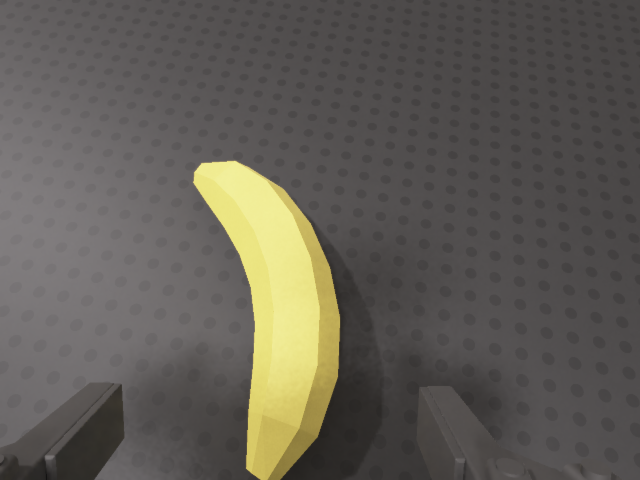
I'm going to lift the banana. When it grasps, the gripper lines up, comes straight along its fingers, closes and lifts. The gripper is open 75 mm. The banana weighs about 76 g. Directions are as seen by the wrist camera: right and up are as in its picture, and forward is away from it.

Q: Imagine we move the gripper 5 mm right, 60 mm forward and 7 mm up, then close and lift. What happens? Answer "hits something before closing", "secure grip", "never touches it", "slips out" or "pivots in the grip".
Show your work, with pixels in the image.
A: Open fingertips: (206, 333) and (397, 335)
Their height above the table: 13 mm
Way in: clear.
The fingers overlap it by 22 mm from their tips.
Width at the pads: 32 mm
Once gripped, the pads press on it head-on.
Weight: about 76 g
Center of mass: (275, 282)
The pads can hold that.
Answer: secure grip

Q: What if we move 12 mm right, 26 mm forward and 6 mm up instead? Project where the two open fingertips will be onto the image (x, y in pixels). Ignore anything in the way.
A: (199, 358) and (437, 360)

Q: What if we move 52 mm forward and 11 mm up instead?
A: (185, 327) and (387, 329)

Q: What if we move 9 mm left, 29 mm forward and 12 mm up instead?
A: (134, 338) and (368, 340)

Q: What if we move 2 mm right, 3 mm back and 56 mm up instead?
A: (128, 190) and (429, 195)

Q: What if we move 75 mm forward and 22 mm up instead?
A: (202, 290) and (378, 293)
